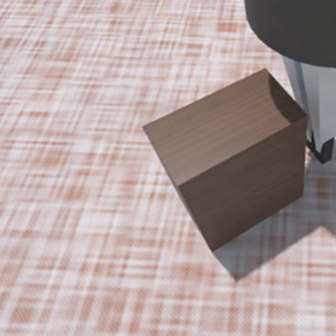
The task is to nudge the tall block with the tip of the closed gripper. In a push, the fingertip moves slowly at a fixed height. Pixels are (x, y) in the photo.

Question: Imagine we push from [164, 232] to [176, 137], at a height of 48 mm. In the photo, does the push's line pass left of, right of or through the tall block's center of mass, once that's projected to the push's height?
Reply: Left of it

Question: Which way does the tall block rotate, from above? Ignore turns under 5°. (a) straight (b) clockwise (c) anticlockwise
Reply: b
